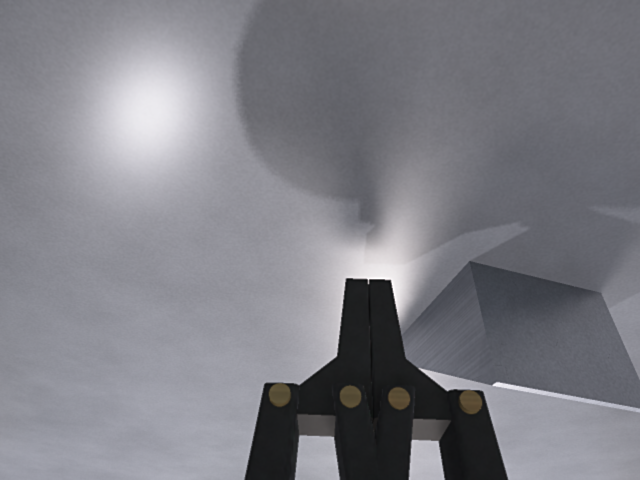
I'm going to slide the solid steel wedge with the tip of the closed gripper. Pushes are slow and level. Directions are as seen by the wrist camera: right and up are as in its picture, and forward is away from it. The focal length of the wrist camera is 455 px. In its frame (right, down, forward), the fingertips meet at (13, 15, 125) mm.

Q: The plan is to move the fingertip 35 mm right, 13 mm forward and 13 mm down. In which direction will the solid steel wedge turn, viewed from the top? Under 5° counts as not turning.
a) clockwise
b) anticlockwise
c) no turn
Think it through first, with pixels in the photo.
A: The push goes from (366, 293) to (476, 331).
In the photo, it goes mostly right.
The center of mass is at (504, 348). Projected to the push's height, it's at (502, 342).
The push's line passes through the center of mass.
Pushing right, through the center of mass, slides it with almost no turn.
Answer: c
